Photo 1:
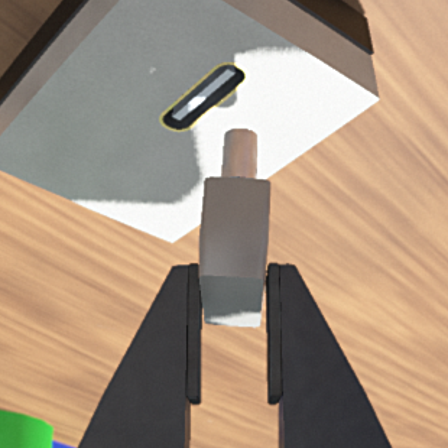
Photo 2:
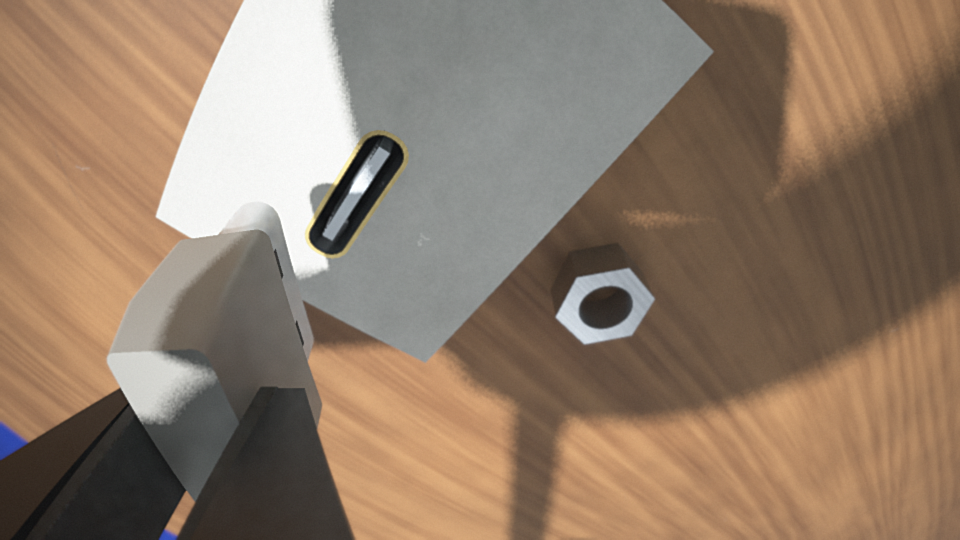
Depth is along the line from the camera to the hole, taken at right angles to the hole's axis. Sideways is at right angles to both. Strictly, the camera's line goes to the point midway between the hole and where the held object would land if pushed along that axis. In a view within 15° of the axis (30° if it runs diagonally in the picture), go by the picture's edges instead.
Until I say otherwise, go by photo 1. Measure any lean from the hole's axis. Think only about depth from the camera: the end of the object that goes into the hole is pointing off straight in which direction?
Toward the camera
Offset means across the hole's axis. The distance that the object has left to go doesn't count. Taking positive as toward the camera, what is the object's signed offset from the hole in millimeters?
+2.1 mm
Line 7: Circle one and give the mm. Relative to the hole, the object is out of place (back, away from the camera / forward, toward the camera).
Forward, toward the camera, 2.1 mm
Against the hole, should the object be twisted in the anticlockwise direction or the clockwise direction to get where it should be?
clockwise
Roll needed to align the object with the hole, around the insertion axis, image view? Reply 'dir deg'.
cw 39.9
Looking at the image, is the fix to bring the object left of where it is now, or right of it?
The fix is to bring it left.
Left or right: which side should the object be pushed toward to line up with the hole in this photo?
left
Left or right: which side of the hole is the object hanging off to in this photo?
right
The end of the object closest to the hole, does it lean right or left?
It leans right.
